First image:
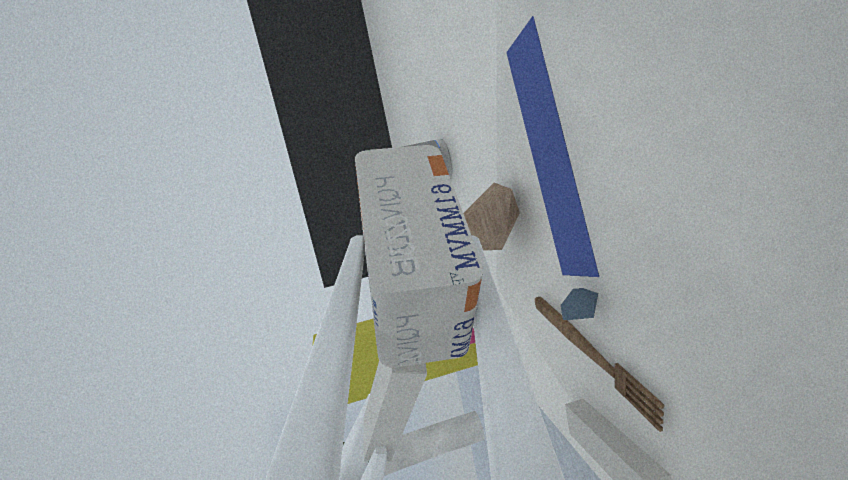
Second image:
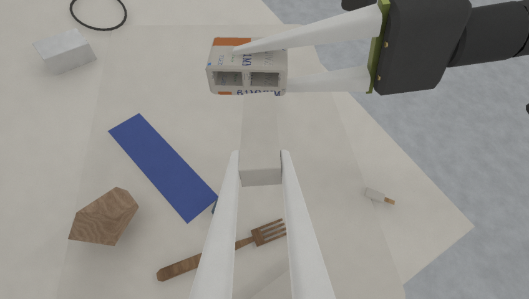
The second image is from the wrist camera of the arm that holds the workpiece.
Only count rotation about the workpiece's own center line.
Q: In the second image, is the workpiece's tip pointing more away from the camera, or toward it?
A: Away

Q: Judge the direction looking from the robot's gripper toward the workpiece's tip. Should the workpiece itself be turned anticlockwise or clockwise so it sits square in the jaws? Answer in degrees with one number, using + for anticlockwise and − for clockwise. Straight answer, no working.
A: -5
